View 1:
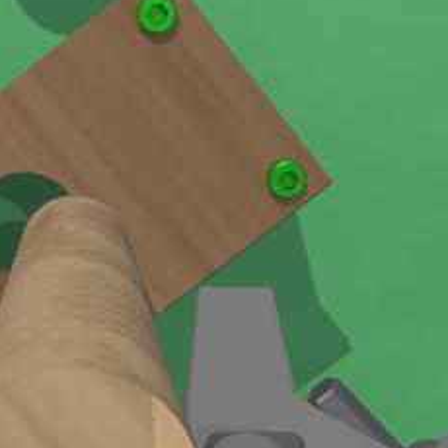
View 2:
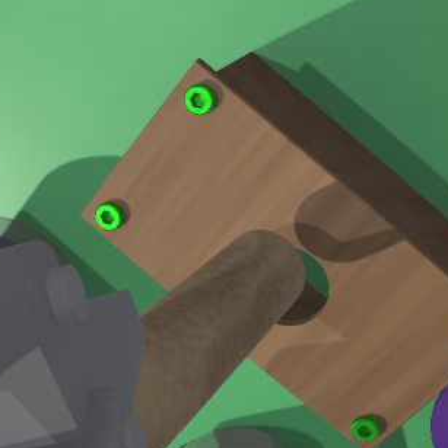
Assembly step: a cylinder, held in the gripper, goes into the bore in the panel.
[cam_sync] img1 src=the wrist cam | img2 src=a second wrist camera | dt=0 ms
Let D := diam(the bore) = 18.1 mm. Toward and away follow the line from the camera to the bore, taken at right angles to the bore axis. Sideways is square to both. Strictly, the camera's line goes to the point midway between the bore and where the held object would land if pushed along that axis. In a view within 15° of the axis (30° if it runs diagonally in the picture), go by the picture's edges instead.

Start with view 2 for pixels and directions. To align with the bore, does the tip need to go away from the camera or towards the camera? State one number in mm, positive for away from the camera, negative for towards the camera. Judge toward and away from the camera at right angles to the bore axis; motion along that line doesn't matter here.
6.9
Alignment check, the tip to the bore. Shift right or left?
Right
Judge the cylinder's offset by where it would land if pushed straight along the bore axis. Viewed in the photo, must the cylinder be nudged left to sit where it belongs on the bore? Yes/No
No
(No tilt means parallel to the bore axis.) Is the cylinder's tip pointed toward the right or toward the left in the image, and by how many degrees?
Toward the right, 8°
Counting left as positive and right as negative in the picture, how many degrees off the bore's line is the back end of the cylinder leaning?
8°
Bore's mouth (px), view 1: [25, 227]
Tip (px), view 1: [75, 249]
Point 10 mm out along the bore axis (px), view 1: [19, 245]
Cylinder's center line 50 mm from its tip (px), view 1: [74, 329]
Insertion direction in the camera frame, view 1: [-0.12, -0.10, 0.99]
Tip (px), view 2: [264, 270]
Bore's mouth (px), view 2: [285, 286]
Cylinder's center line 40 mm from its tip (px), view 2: [168, 362]
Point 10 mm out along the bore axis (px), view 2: [275, 307]
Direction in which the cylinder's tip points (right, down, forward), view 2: [0.39, -0.24, 0.89]
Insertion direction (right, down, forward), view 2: [0.26, -0.28, 0.92]
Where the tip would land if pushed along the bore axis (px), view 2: [277, 248]
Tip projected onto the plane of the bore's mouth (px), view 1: [79, 228]
